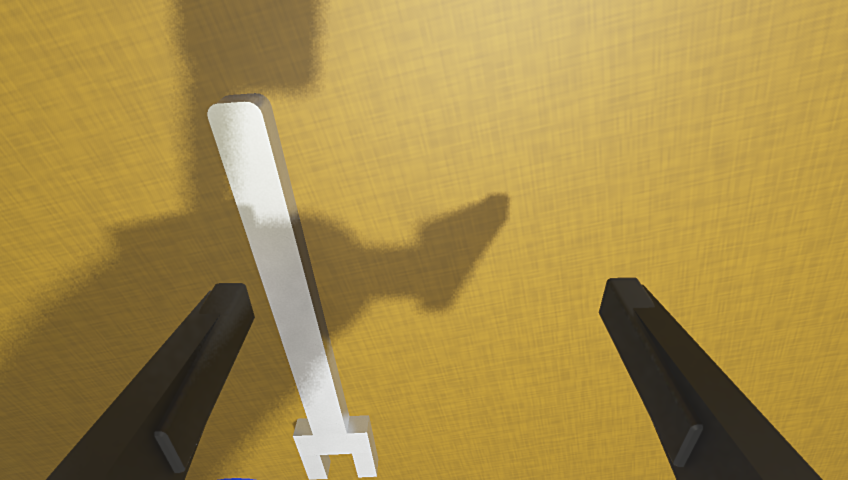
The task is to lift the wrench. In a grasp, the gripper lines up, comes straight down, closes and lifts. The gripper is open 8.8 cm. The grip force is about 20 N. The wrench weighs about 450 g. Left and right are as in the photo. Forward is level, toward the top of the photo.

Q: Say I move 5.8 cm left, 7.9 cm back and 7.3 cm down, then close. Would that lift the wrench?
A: Yes.

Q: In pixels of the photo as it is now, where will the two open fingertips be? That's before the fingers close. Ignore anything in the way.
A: (213, 329) and (395, 327)

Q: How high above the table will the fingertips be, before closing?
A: 0.7 cm
